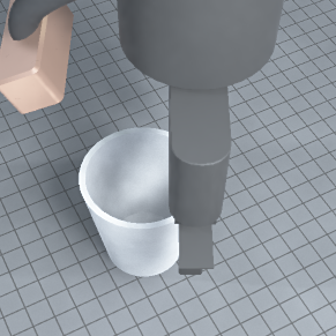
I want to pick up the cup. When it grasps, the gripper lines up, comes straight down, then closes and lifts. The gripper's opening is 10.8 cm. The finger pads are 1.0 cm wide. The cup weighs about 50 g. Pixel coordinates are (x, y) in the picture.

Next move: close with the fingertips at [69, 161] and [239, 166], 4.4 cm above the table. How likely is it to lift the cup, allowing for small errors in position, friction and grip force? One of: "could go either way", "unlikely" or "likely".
unlikely
